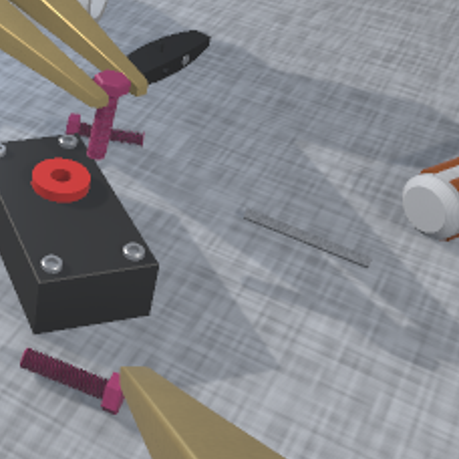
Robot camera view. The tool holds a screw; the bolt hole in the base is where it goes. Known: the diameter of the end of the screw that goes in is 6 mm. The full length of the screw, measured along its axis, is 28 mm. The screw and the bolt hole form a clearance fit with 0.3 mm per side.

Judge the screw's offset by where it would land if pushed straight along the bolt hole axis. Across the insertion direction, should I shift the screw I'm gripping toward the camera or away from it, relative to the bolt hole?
I should shift it toward the camera.
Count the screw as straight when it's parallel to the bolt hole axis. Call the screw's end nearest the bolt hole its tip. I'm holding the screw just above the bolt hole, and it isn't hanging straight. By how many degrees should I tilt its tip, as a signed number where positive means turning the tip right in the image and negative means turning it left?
4.4°
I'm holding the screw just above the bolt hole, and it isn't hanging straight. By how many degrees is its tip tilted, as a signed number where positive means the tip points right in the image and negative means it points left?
-4.4°
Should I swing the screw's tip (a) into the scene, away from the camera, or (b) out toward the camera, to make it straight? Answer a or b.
a
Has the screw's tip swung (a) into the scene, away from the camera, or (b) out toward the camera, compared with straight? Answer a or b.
b
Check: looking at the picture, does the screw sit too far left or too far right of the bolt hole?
Too far right
